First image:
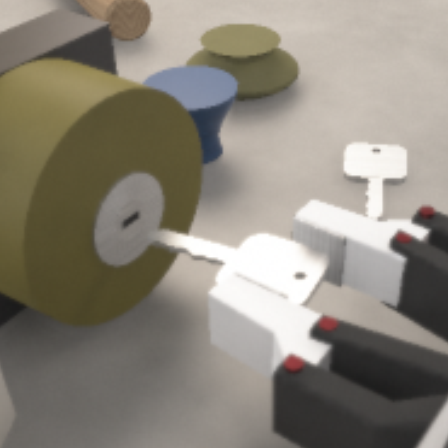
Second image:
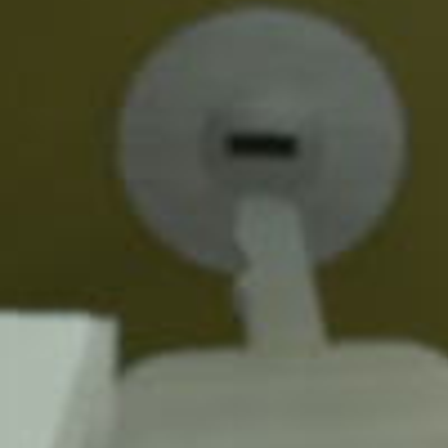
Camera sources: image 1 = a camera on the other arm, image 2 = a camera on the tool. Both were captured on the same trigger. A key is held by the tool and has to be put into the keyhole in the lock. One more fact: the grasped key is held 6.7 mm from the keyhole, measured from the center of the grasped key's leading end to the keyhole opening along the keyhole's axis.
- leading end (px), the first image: (149, 236)
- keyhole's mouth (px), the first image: (130, 219)
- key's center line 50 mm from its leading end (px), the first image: (304, 281)
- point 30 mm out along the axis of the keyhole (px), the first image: (212, 253)
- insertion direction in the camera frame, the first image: [-0.87, -0.33, 0.37]
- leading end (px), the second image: (257, 205)
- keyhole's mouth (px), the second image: (262, 144)
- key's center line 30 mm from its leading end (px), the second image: (286, 381)
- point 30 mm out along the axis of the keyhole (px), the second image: (241, 299)
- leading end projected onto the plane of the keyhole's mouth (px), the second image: (261, 175)
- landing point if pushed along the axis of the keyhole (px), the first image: (132, 228)
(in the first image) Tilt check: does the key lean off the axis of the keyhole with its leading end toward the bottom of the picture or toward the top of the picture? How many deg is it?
down, 6 degrees
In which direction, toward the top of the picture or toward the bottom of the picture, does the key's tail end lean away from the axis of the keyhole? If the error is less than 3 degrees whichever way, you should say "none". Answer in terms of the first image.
up
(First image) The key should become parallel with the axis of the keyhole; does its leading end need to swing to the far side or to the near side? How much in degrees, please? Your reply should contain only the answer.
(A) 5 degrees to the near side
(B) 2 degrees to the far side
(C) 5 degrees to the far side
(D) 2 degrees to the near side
C
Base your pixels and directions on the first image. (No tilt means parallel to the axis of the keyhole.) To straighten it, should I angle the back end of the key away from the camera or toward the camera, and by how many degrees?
Toward the camera, 5 degrees
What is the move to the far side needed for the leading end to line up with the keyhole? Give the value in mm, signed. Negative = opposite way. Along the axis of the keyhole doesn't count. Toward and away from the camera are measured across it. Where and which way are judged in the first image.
-2.4
